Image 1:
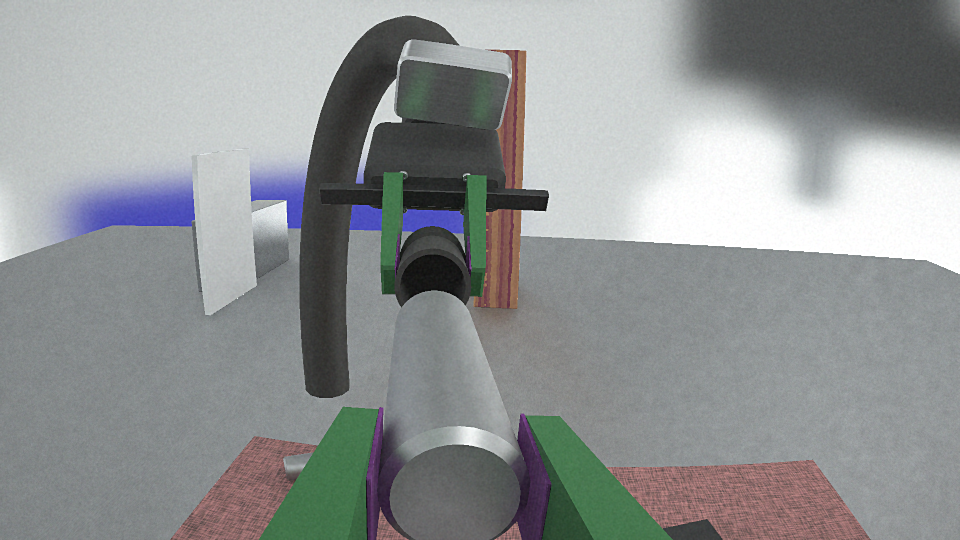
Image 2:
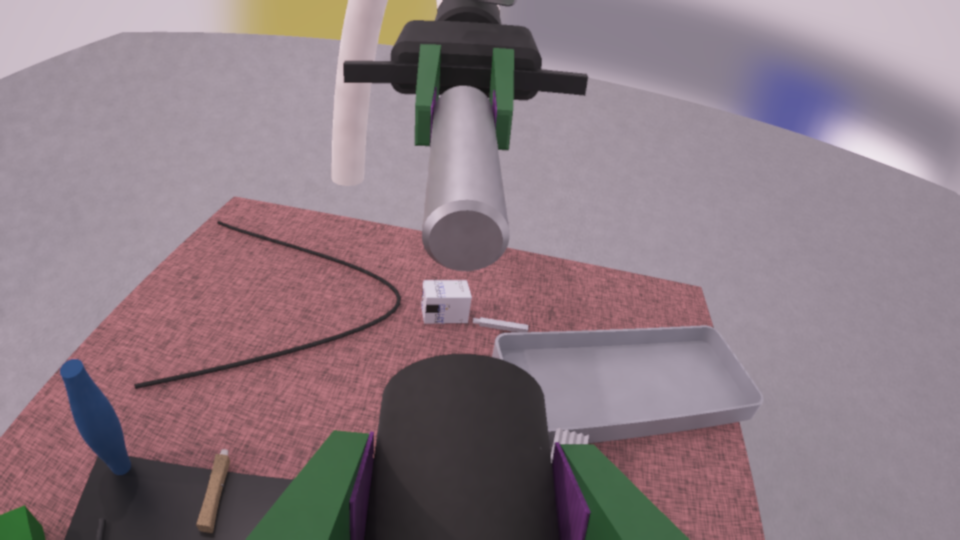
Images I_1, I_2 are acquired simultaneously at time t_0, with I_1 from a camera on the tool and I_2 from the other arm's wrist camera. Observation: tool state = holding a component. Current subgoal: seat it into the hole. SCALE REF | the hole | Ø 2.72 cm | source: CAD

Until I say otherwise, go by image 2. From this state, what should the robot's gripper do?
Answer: It's lined up and straight, so push it straight in.
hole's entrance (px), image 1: (432, 286)
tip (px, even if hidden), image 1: (433, 326)
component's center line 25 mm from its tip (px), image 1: (437, 353)
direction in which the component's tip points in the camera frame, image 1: [-0.11, -0.19, 0.98]
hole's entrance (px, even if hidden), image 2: (463, 408)
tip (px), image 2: (465, 241)
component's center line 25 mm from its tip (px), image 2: (464, 194)
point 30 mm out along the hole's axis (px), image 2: (464, 304)
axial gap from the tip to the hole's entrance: 55.8 mm
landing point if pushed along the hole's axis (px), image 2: (463, 409)
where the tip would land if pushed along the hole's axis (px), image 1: (432, 287)
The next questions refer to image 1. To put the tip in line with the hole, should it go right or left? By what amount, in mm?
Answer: 0.0 mm
